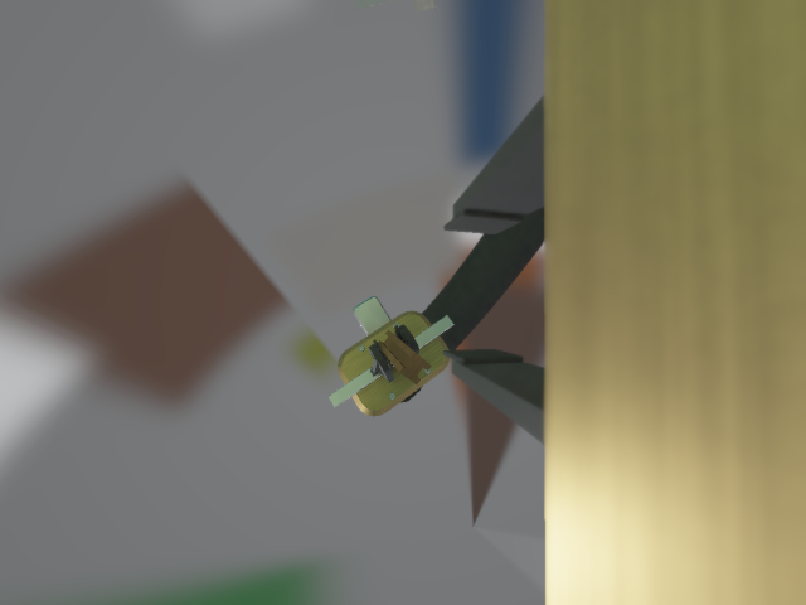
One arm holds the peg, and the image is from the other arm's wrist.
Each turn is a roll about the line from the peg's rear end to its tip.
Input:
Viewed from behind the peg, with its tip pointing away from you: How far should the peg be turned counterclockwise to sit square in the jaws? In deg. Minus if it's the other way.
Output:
19

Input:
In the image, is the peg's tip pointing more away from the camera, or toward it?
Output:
Toward

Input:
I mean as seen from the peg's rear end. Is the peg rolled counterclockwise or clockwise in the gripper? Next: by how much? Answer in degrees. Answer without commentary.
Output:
19° clockwise
